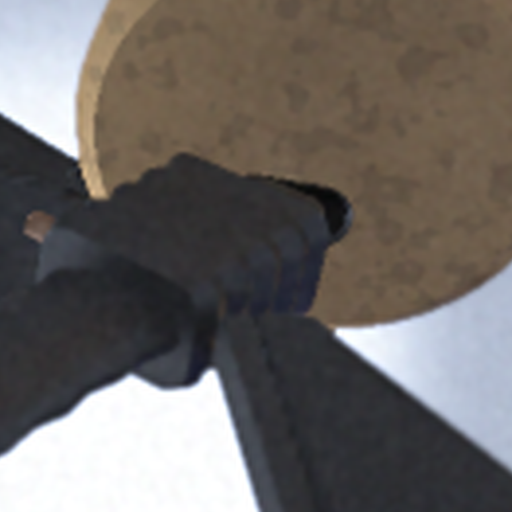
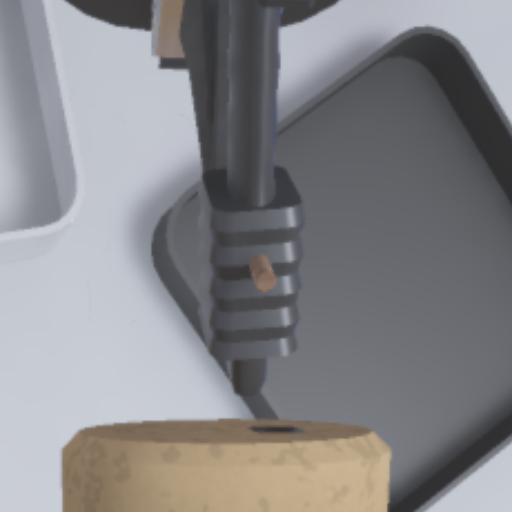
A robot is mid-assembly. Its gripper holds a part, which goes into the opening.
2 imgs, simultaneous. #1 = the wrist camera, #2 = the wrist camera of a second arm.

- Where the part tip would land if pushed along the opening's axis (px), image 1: (294, 170)
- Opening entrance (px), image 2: (276, 429)
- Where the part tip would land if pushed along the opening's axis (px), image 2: (243, 430)
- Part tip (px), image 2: (244, 382)
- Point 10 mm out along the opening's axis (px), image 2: (279, 334)
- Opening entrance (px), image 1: (285, 211)
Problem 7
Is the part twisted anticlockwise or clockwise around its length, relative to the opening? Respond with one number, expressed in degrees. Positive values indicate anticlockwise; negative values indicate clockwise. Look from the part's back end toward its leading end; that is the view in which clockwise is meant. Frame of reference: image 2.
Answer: 0
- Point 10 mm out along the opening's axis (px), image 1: (270, 284)
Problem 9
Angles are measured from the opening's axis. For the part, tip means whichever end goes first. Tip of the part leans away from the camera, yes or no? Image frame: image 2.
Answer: Yes
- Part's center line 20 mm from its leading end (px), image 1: (117, 306)
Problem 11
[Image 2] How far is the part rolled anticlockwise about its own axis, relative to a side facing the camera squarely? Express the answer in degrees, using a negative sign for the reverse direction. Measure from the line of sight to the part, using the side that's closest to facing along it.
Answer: 9
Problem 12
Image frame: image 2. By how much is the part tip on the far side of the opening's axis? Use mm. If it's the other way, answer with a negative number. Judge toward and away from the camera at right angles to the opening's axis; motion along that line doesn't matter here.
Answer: -0.6
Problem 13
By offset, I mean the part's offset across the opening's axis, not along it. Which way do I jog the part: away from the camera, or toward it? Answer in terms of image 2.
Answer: away
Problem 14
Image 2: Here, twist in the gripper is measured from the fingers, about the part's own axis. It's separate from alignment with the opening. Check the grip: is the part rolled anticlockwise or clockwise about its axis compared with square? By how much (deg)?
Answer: 3° clockwise
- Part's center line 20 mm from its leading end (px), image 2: (249, 193)
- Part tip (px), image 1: (286, 205)
